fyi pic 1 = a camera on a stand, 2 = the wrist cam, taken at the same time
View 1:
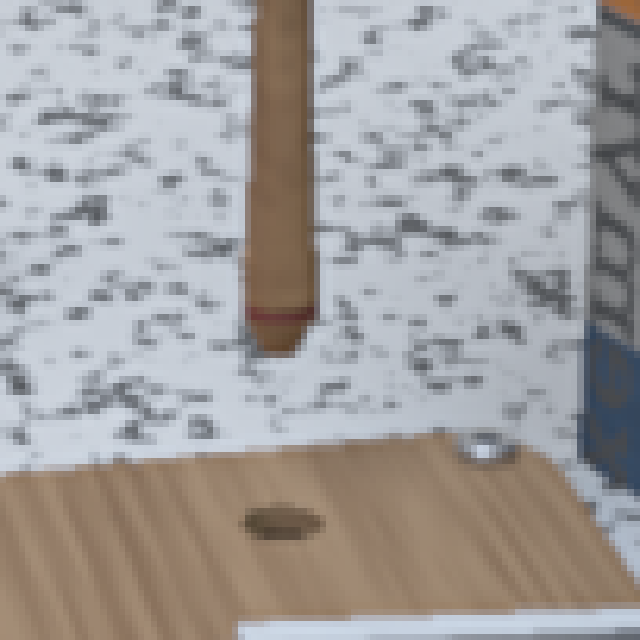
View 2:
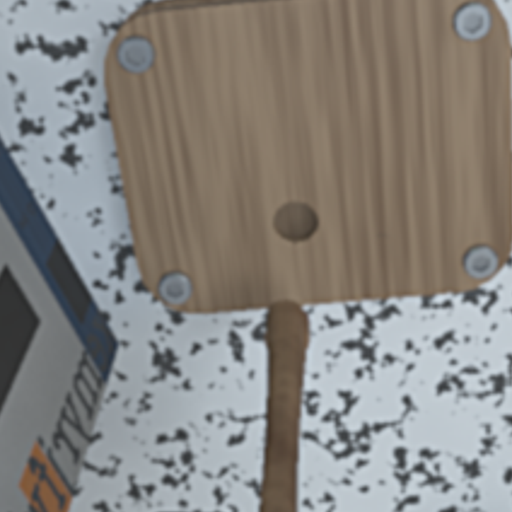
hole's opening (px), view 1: x=282, y=522
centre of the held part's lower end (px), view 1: x=280, y=352
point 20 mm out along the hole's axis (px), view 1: x=284, y=296
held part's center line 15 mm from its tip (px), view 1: x=281, y=182
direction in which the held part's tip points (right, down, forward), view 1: [-0.01, 0.90, 0.44]
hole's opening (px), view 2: x=295, y=222
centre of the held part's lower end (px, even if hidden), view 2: x=288, y=310
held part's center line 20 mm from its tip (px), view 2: x=285, y=381
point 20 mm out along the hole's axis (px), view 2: x=293, y=280
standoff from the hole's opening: 11.1 mm
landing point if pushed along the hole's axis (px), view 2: x=289, y=277
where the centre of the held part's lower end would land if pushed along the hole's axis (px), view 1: x=279, y=473

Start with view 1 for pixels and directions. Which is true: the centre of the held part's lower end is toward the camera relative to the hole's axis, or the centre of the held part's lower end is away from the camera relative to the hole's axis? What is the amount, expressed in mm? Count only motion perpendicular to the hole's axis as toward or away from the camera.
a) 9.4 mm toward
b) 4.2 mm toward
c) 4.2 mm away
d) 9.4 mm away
d

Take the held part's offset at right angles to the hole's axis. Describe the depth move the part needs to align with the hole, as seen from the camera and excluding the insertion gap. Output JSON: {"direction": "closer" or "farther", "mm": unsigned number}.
{"direction": "closer", "mm": 9.4}
